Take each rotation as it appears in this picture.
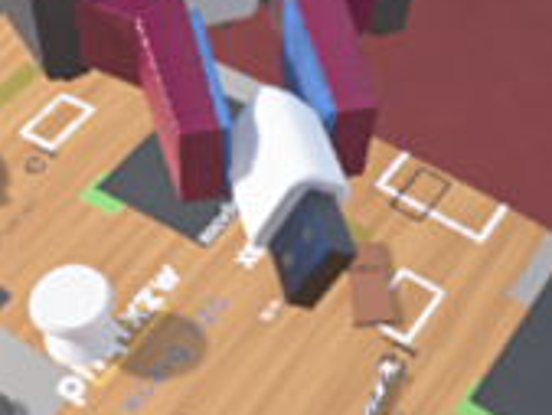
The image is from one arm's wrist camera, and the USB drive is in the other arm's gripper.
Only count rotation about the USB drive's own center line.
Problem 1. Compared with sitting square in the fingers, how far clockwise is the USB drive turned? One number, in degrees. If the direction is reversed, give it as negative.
30
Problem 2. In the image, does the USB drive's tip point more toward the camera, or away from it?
Toward
